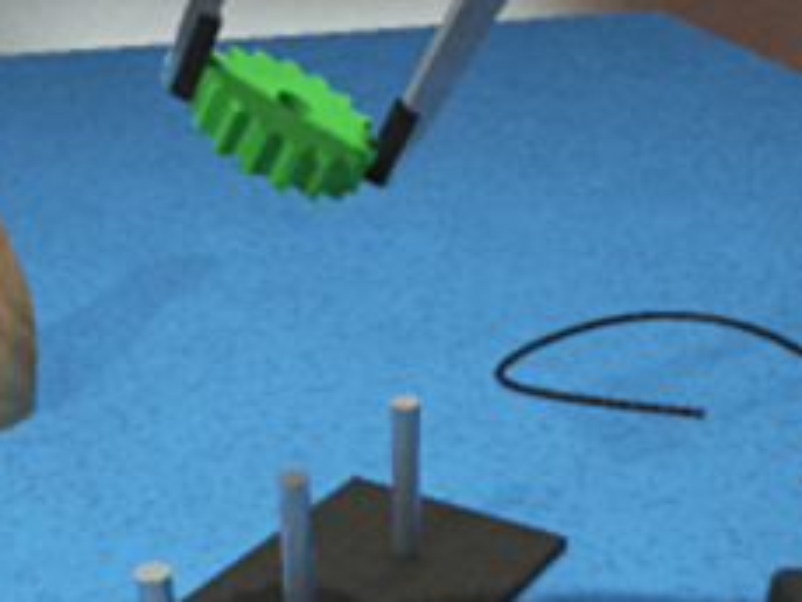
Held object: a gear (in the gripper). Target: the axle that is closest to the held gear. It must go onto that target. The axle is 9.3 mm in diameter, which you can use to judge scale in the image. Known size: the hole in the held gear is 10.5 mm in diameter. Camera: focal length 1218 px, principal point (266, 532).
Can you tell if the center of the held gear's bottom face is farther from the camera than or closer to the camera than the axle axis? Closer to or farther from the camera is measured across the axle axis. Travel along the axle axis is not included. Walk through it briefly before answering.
Lower end at (275, 143), axle at (293, 477)
Gap along the axis ≈ 89.8 mm
Pushed straight on, it lands at (292, 454)
Its miss has a component of 22.3 px farther from the camera
Scale that way ≈ 1.58 px/mm
Offset = 22.3 / 1.58 = 14.1 mm
Answer: farther
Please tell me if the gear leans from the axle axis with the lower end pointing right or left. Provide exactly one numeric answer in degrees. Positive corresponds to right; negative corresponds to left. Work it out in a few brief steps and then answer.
Lower end at (275, 143)
10 mm back along its center line: (291, 109)
If it were straight, that would be at (272, 102)
The difference has a component of 18.6 px right
At about 3.95 px/mm, that's 18.6 / 3.95 = 4.7 mm
Its upper end leans asin(4.7 / 10) = 28° that way, so its lower end points left
Answer: -28
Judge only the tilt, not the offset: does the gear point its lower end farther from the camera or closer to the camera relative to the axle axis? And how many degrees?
15° farther
